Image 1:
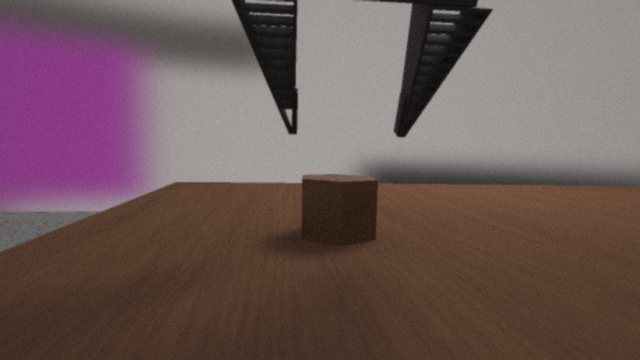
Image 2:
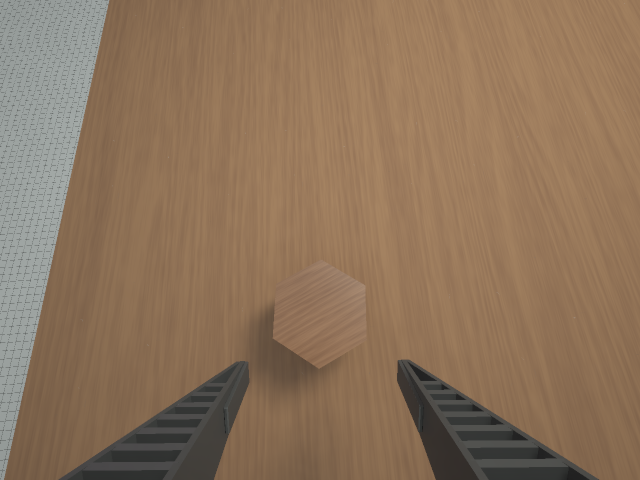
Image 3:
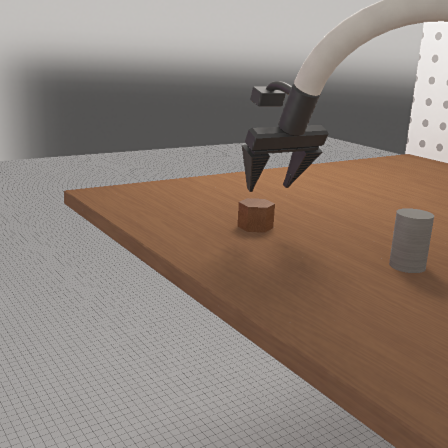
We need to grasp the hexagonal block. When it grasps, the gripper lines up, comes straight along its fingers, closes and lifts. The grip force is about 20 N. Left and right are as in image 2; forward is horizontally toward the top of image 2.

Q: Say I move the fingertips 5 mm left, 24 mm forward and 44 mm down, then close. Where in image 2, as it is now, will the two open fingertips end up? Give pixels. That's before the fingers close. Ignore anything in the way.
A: (261, 316) and (367, 315)

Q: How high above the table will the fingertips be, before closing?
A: 32 mm

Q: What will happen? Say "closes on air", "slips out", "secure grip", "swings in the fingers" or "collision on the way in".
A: secure grip

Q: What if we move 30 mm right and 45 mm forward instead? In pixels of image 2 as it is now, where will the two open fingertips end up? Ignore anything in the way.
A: (317, 271) and (451, 269)

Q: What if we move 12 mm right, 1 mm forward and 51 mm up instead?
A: (244, 400) and (489, 398)

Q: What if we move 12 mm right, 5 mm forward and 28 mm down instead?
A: (284, 353) and (405, 352)

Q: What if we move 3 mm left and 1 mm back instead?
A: (242, 374) and (390, 373)
